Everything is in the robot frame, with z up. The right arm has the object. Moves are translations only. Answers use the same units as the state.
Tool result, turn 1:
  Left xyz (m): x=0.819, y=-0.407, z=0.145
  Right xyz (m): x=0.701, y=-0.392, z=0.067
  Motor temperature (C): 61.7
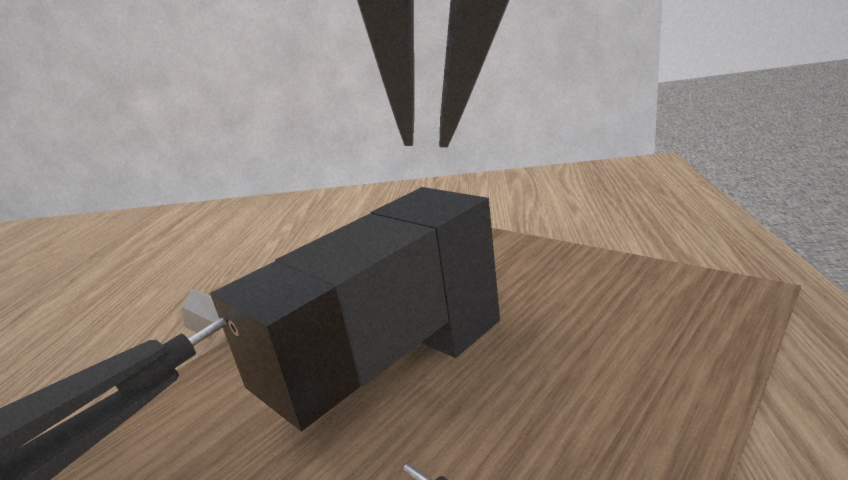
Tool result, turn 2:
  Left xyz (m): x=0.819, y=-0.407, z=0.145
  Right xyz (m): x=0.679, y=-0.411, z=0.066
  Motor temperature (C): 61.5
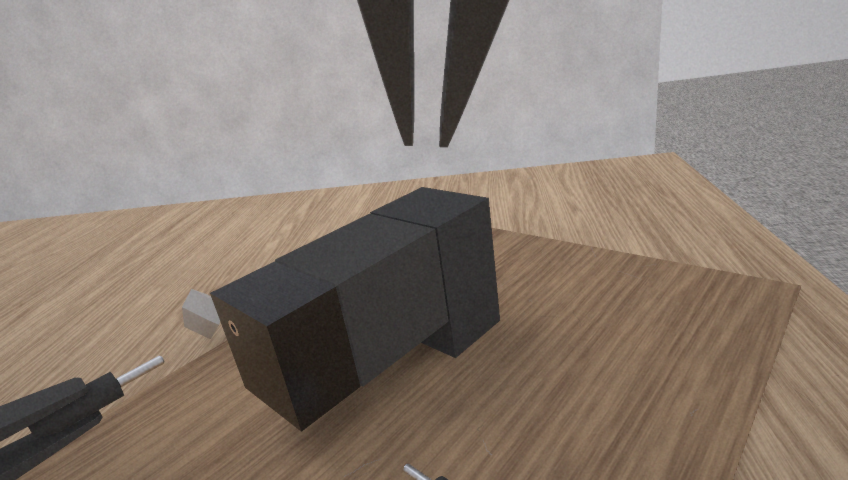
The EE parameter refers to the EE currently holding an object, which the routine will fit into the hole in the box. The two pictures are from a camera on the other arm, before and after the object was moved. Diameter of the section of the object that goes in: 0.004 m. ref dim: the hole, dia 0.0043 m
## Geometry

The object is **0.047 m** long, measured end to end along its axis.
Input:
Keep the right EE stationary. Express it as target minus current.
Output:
x=0.000, y=0.000, z=0.000
